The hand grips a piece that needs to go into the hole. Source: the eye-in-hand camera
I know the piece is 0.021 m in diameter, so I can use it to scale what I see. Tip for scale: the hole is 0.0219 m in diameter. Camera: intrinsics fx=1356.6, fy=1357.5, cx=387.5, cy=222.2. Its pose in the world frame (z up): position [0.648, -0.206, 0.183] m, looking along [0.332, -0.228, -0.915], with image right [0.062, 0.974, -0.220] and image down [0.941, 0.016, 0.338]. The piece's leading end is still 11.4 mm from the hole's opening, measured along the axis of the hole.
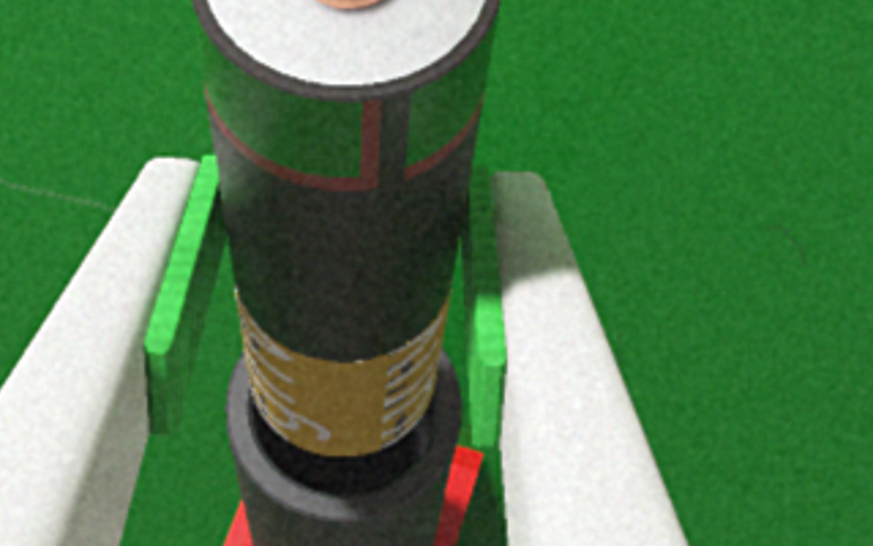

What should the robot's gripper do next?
It's lined up and straight, so slide it straight in.
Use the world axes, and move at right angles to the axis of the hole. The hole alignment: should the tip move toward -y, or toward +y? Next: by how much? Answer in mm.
+y, 0.2 mm
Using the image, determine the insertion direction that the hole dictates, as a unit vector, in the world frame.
[0.74, -0.22, -0.64]
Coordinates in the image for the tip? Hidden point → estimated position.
(342, 367)
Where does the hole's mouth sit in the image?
(344, 404)
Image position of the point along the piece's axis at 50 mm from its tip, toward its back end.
(344, 127)
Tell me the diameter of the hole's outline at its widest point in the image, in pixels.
183 px
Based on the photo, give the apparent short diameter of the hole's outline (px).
172 px
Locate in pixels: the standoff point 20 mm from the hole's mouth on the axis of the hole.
(345, 337)
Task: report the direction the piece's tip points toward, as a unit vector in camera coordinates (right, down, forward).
[-0.03, 0.47, 0.88]
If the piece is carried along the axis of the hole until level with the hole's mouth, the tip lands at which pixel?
(342, 403)
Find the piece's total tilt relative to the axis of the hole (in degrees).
0.0°
